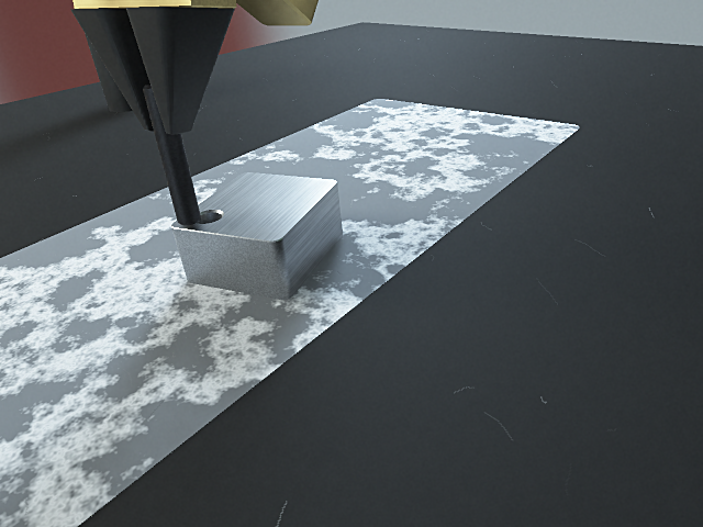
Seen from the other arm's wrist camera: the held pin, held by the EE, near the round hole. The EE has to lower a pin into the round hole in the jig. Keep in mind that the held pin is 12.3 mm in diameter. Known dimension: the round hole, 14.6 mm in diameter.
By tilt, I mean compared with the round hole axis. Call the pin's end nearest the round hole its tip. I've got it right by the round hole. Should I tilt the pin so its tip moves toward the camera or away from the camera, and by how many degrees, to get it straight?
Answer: Tip away from the camera, 8°

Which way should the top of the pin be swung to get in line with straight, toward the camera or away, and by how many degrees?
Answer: Toward the camera, 8°

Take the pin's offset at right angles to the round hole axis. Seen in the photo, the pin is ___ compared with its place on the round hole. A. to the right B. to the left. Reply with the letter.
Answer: B

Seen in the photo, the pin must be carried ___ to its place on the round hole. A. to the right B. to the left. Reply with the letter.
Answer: A

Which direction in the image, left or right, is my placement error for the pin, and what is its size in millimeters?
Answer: Left, 10 mm

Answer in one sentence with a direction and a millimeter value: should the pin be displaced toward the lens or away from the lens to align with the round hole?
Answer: It should be displaced 6 mm away from the lens.

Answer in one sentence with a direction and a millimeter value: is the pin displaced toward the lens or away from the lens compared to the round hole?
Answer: It is displaced 6 mm toward the lens.
